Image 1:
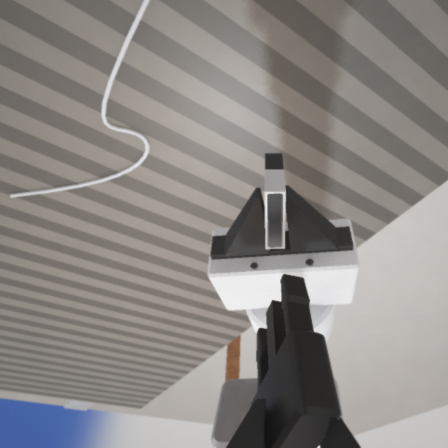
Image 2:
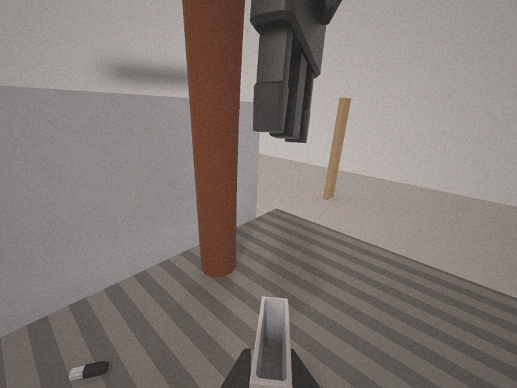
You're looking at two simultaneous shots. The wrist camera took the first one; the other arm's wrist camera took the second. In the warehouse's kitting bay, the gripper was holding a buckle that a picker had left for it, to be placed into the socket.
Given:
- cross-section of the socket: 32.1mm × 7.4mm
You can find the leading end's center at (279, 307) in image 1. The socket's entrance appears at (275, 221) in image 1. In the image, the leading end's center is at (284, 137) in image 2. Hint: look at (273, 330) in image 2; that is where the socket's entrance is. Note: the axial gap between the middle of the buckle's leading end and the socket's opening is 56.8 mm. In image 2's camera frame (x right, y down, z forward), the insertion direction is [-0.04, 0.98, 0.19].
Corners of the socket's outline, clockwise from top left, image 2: (264, 297), (285, 299), (287, 381), (255, 377)
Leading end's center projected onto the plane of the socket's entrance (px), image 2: (274, 314)
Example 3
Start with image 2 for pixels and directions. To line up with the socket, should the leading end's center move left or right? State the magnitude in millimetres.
0.0 mm
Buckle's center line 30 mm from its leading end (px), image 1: (288, 406)
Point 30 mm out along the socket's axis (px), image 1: (276, 265)
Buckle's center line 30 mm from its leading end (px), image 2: (295, 19)
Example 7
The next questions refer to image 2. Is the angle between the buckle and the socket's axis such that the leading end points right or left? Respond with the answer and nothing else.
Left
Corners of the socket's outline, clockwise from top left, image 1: (267, 193), (283, 193), (282, 247), (267, 247)
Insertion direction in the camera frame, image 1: [-0.01, -0.49, 0.87]
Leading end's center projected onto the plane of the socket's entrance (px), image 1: (275, 209)
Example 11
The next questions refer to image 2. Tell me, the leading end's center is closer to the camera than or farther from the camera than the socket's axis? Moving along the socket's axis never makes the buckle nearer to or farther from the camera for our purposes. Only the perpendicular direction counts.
Farther
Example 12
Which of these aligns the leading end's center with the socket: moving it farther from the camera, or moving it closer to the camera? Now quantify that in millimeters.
Closer, 7.3 mm
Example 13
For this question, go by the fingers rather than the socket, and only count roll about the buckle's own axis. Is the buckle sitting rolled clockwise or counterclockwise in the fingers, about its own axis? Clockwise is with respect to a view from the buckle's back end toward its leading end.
Clockwise
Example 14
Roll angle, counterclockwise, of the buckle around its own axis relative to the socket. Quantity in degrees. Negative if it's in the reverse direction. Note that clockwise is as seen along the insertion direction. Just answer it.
-18
